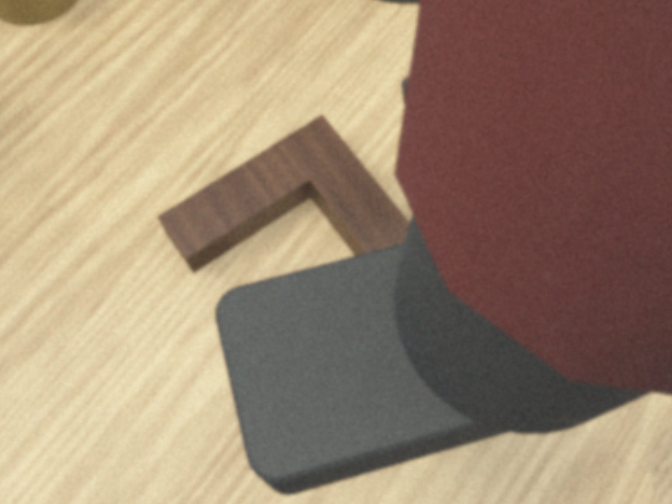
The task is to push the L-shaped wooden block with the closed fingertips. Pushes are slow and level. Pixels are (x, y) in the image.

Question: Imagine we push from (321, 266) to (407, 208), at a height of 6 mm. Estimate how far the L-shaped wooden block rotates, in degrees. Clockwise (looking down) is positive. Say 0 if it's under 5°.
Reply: -31
